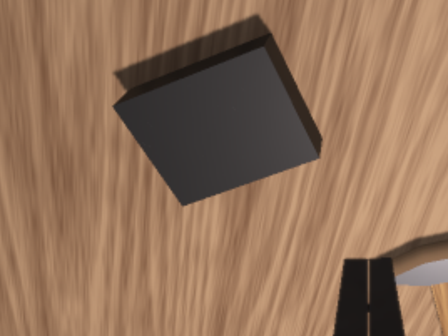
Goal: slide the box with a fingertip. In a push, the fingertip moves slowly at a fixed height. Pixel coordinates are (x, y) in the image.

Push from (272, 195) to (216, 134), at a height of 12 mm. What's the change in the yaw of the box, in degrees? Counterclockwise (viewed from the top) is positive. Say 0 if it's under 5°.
-22
